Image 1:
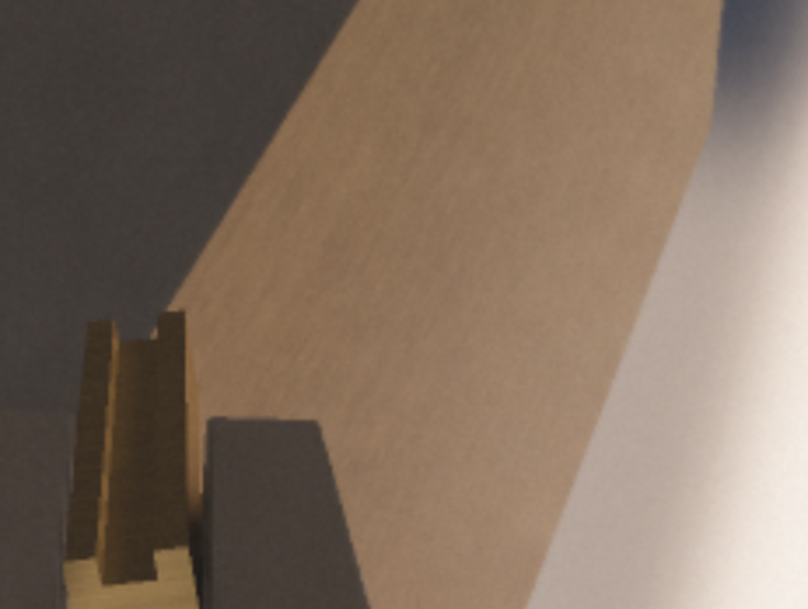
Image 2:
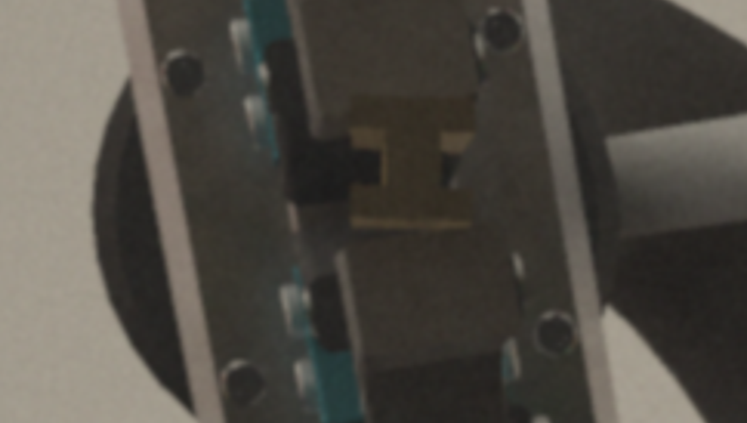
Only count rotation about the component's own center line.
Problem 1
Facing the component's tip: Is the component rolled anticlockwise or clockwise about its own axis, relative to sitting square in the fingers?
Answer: clockwise
